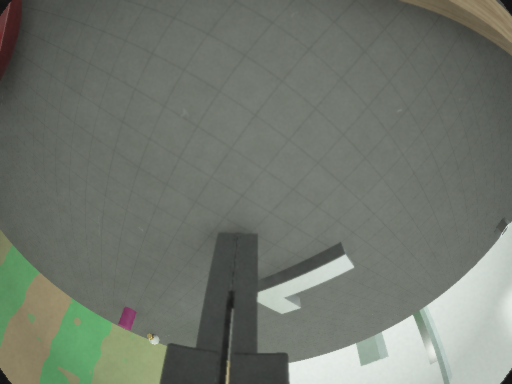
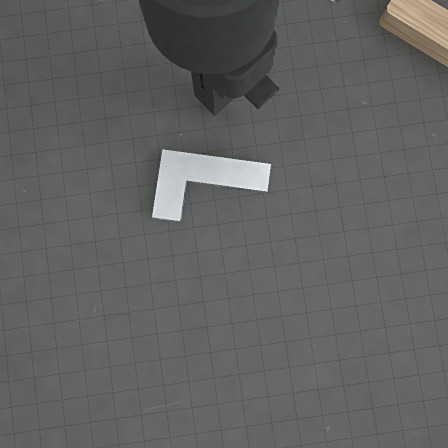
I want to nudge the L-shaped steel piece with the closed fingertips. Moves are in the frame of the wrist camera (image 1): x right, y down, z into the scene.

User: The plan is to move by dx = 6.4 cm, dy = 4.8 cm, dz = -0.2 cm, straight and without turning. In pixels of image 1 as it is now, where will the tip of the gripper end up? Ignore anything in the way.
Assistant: [331, 306]

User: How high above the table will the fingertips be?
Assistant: 3.3 cm

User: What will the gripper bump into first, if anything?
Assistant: Nothing

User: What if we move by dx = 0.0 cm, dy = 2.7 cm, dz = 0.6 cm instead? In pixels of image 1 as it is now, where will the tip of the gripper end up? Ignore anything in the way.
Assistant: [240, 280]

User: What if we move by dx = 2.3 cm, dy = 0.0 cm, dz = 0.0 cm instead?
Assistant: [277, 245]
